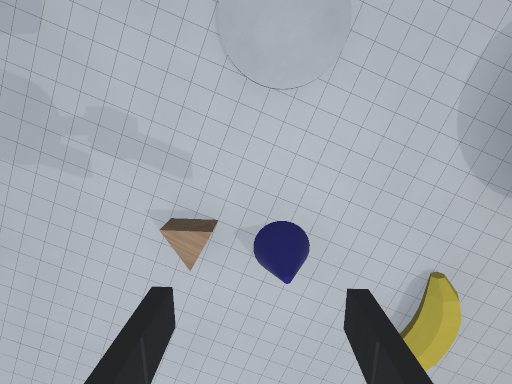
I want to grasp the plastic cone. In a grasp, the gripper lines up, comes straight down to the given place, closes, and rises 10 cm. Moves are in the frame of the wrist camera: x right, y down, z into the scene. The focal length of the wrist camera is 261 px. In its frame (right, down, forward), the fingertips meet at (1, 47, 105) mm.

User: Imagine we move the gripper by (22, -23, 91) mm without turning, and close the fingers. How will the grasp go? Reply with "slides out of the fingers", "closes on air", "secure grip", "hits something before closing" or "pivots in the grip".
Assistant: closes on air

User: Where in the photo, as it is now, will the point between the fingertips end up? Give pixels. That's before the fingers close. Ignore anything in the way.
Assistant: (286, 223)

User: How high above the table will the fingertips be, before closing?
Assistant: 34 mm

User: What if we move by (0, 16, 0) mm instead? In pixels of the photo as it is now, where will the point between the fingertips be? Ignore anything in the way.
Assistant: (259, 346)

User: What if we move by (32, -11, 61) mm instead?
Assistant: (308, 248)

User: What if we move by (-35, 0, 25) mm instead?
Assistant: (188, 285)

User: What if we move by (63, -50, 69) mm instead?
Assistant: (351, 187)
